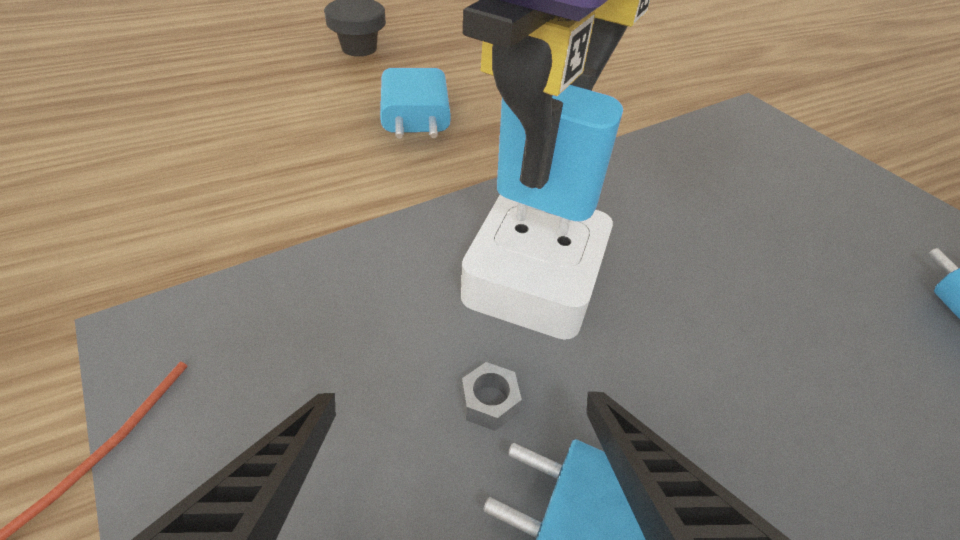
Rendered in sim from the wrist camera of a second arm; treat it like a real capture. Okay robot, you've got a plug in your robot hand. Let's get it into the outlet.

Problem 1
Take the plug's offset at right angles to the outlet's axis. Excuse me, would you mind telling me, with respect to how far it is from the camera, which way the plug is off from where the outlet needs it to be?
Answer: Too far from the camera
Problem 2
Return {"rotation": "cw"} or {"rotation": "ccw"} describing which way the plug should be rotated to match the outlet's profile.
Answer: {"rotation": "ccw"}
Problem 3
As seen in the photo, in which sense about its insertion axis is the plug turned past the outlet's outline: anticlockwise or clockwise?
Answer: clockwise
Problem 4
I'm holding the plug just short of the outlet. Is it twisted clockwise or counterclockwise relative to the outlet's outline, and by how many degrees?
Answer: Clockwise, 4 degrees.
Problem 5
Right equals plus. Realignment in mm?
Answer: 1.2 mm
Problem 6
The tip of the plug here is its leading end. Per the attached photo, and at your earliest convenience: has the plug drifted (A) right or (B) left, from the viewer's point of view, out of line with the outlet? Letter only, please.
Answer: B
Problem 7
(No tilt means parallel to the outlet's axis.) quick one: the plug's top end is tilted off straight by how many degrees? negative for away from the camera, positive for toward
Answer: +5°
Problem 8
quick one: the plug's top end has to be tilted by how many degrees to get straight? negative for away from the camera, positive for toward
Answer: -5°
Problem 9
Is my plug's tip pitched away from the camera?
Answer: Yes.
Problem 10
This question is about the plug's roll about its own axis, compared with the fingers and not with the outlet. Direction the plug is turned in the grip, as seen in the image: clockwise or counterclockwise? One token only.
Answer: counterclockwise
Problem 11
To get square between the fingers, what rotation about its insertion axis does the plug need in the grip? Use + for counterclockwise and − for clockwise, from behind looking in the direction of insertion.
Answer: -5°
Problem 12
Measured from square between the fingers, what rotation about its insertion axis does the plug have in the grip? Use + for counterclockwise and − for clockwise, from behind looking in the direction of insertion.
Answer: 5°
